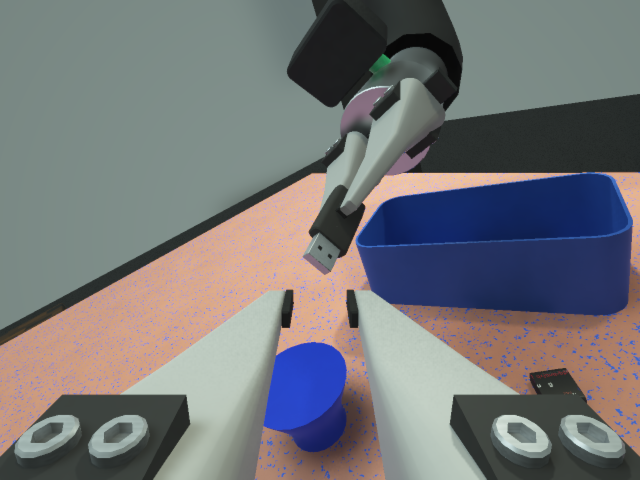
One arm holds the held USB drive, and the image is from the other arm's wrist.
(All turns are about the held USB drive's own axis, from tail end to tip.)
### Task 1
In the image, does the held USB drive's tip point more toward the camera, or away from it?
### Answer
Toward
